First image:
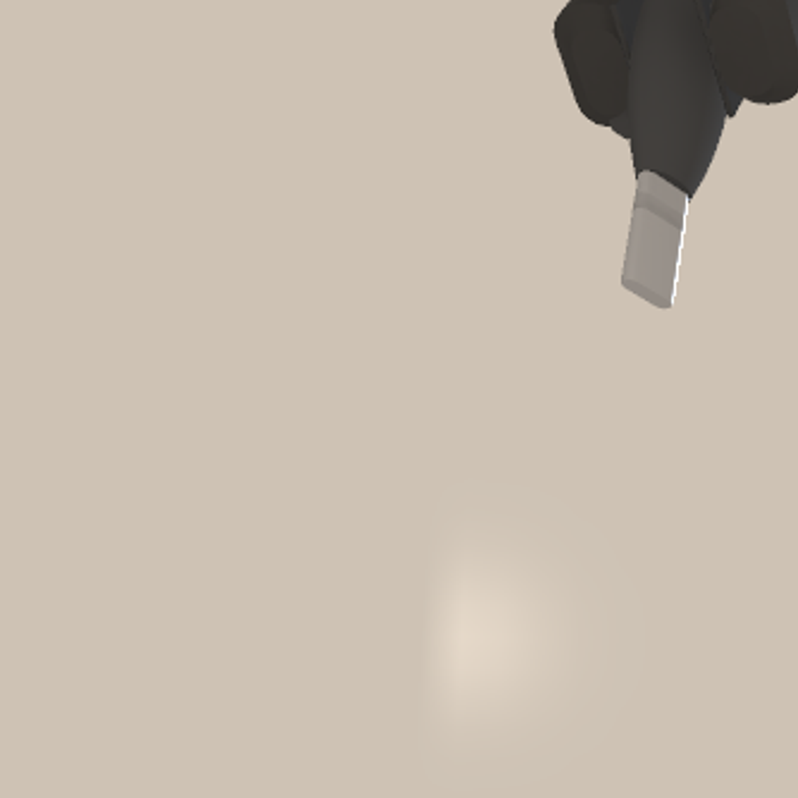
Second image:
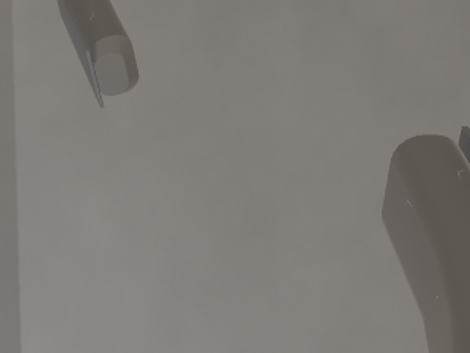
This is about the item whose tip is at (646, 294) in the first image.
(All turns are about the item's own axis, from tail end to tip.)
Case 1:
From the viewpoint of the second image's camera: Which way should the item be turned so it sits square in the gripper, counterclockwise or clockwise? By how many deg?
Counterclockwise, 26.5°
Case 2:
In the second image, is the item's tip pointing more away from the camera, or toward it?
Away
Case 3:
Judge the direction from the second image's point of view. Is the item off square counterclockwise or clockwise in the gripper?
Clockwise
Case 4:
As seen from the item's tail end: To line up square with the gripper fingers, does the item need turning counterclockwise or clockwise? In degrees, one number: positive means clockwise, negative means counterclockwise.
-26.5
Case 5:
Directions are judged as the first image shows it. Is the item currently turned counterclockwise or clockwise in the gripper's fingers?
Counterclockwise
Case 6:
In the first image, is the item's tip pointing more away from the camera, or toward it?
Toward
